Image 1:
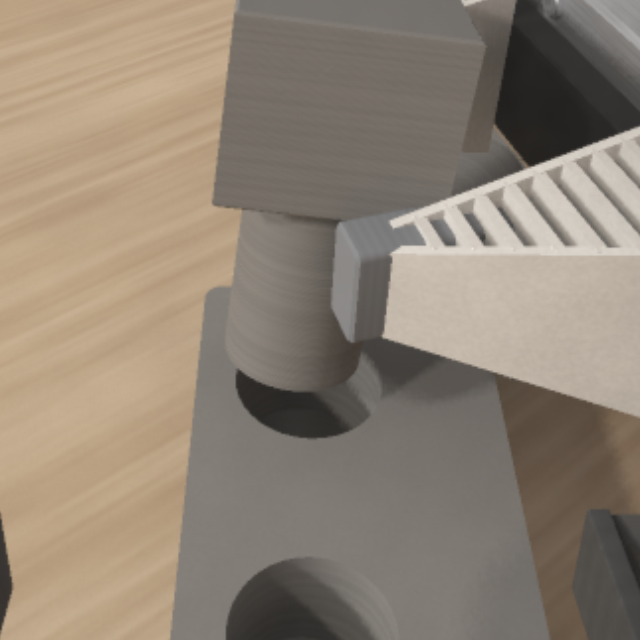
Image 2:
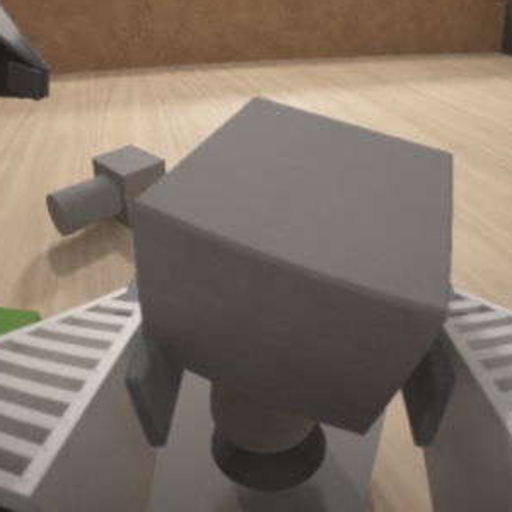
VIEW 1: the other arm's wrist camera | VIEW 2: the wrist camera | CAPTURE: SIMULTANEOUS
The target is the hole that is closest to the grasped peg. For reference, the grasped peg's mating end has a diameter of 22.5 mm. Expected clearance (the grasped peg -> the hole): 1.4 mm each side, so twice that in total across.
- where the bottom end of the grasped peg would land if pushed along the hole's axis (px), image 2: (264, 428)
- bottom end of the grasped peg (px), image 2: (263, 406)
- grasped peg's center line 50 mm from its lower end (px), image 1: (340, 64)
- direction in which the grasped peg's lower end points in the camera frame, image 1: [-0.13, 0.88, 0.46]
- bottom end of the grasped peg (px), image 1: (292, 347)
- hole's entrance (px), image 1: (308, 380)
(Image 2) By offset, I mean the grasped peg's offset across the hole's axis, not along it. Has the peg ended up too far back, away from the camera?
Yes
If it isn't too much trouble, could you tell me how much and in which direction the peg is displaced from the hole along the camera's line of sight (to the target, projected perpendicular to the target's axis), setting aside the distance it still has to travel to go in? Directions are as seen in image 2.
3.9 mm away from the camera
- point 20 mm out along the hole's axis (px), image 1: (315, 295)
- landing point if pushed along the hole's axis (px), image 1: (289, 389)
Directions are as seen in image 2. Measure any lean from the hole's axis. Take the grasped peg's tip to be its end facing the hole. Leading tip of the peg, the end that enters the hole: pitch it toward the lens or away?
Toward the lens
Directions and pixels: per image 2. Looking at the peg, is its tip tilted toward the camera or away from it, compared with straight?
away
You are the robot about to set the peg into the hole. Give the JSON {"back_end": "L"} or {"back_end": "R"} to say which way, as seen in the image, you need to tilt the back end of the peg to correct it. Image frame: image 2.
{"back_end": "L"}
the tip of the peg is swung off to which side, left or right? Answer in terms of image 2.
left
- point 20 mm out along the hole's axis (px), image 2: (268, 395)
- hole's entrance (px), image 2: (268, 442)
